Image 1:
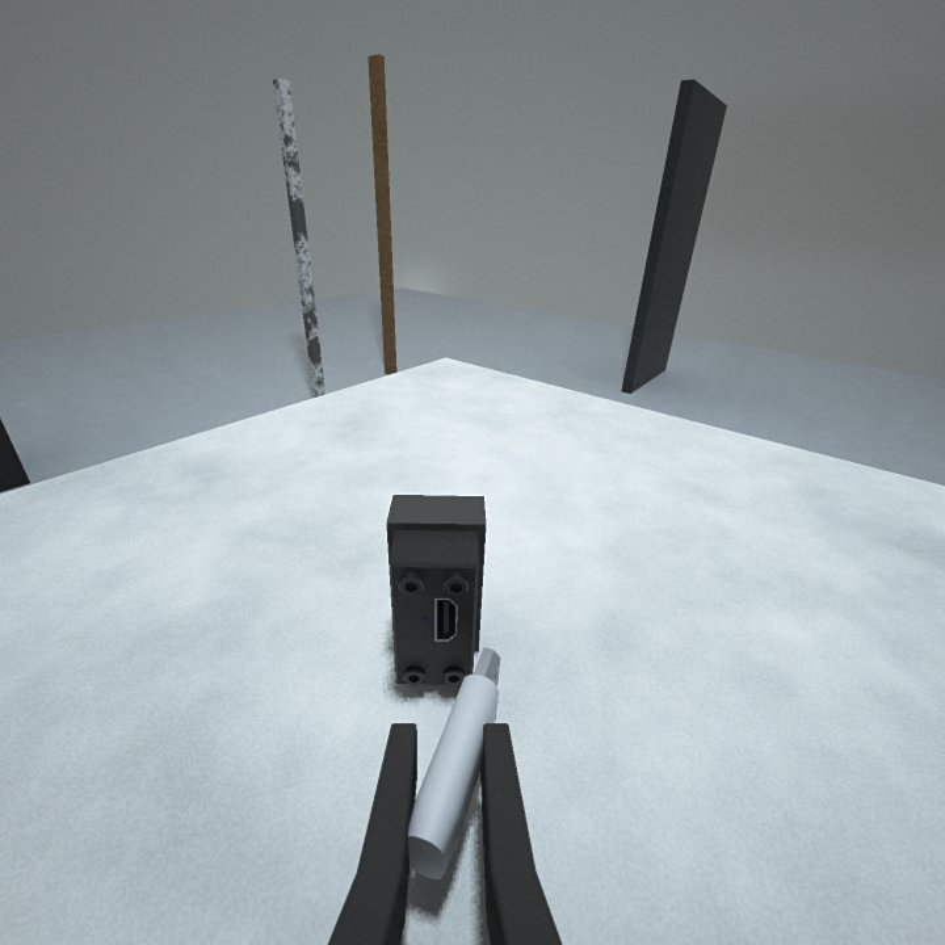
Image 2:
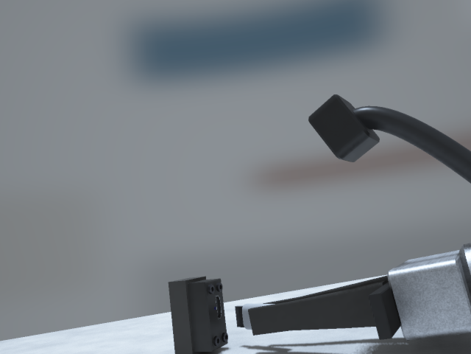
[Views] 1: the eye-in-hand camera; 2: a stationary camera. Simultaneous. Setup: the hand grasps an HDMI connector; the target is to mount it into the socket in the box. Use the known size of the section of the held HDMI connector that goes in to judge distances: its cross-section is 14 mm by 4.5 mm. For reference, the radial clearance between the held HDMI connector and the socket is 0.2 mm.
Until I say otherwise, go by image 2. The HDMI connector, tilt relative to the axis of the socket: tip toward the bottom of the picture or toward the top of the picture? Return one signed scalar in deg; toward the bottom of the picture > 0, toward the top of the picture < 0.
-3

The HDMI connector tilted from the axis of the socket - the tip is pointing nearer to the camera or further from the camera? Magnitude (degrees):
19° further

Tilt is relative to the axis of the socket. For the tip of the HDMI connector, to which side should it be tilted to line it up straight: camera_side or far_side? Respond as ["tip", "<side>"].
["tip", "camera_side"]

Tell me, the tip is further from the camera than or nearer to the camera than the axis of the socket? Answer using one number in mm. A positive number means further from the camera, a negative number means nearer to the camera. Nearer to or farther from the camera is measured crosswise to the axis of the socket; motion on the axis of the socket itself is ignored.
+13.0

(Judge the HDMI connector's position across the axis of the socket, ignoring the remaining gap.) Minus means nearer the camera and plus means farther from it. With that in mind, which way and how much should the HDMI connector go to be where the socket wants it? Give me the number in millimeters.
-13.0 mm
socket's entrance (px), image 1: [446, 620]
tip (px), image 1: [491, 667]
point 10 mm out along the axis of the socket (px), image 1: [444, 651]
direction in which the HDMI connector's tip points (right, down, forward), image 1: [0.31, -0.45, 0.84]
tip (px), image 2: [238, 316]
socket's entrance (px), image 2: [218, 306]
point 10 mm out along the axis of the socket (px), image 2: [231, 306]
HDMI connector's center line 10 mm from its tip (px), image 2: [248, 316]
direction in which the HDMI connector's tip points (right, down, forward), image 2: [-0.67, 0.18, 0.72]
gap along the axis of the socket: 7.7 mm
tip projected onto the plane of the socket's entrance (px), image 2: [228, 316]
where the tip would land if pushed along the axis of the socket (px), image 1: [489, 643]

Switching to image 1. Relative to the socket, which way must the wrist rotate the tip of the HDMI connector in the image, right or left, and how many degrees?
Left, 19 degrees

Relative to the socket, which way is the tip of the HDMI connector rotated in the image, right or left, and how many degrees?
Right, 19 degrees
